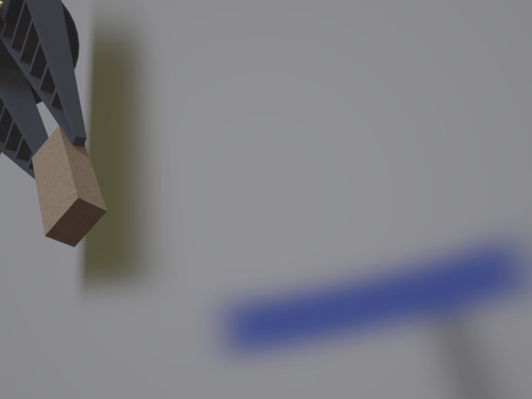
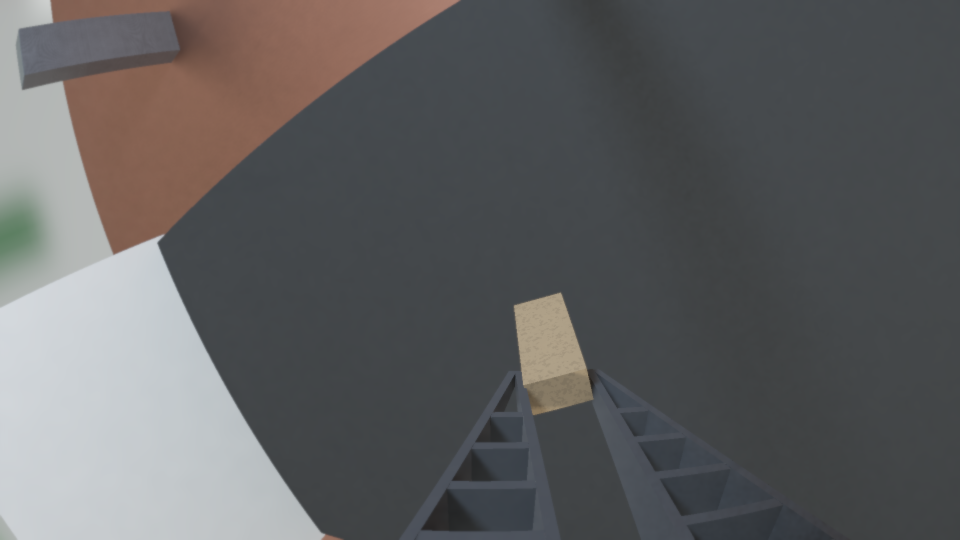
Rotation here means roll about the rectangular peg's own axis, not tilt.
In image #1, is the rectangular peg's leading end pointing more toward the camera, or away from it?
toward
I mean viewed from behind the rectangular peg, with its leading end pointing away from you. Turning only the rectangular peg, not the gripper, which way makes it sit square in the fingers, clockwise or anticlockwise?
clockwise
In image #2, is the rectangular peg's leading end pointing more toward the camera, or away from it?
away
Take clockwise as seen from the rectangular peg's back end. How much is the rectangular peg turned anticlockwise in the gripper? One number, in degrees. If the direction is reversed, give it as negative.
17
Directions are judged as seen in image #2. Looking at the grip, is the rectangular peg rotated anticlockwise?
yes
